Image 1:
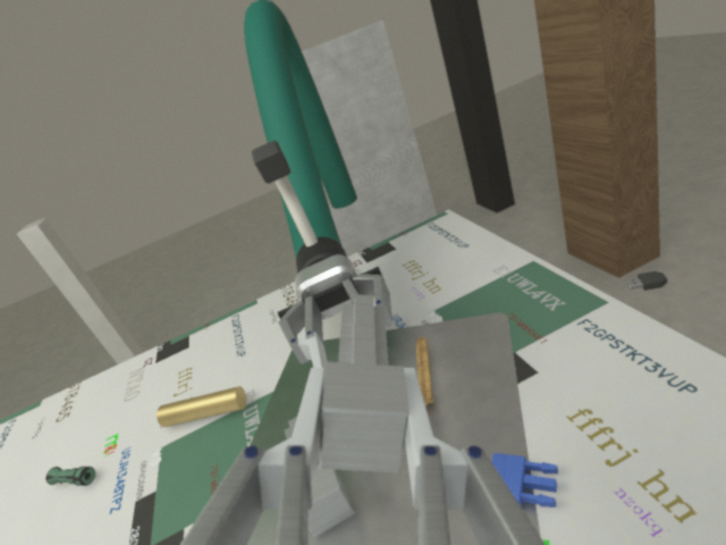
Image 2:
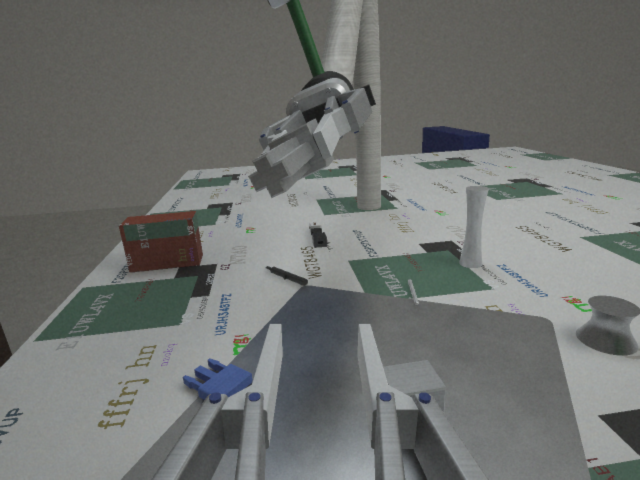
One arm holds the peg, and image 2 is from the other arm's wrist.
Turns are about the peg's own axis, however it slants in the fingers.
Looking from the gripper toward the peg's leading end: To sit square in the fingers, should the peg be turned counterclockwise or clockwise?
Counterclockwise

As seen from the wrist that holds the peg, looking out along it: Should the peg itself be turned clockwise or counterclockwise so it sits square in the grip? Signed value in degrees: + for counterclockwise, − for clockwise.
5

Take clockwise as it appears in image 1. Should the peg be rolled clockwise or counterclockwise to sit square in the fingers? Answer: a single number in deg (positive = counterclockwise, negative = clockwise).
5

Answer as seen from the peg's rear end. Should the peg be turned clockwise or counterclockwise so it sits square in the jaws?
Counterclockwise
